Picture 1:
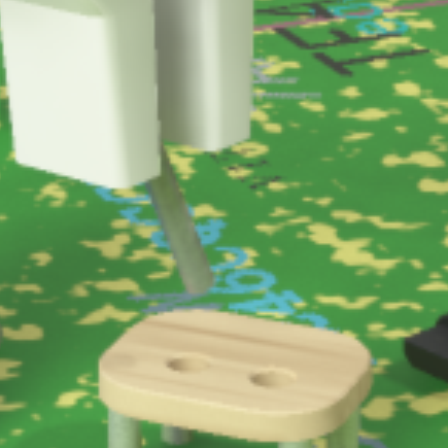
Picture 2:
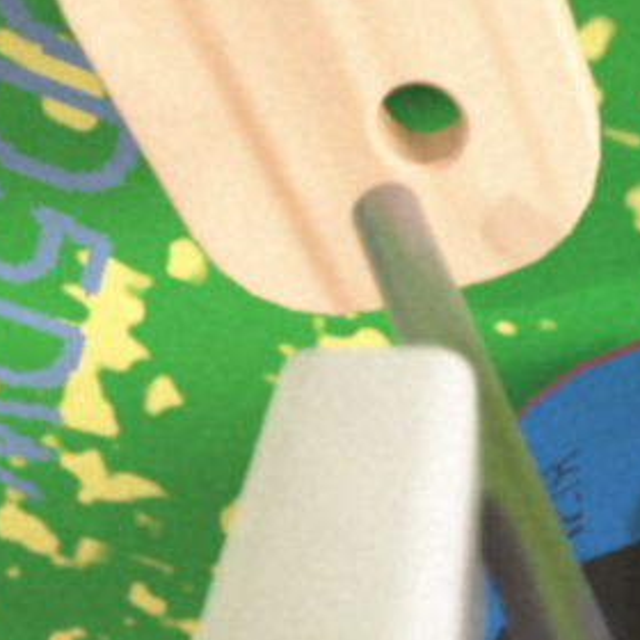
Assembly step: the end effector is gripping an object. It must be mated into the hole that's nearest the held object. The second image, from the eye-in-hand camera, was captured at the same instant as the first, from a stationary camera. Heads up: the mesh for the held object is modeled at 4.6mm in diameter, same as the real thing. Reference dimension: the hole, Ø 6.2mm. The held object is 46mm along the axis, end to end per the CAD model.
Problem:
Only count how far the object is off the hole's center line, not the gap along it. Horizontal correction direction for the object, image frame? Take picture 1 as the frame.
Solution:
left
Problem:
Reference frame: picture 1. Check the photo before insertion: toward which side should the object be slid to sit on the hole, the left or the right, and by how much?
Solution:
The left, 2 mm
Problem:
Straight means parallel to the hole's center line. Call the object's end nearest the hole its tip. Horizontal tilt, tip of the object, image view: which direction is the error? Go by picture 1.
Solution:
Right
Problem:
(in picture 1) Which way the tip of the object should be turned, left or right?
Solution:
It should be turned to the left.
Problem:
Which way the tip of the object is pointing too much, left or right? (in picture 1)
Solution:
It points too much to the right.
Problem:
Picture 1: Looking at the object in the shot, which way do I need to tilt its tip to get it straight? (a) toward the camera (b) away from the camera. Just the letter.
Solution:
a
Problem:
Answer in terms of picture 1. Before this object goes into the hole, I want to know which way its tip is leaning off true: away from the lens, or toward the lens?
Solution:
Away from the lens
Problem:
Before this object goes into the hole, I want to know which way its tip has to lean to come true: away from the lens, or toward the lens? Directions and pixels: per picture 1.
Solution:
Toward the lens
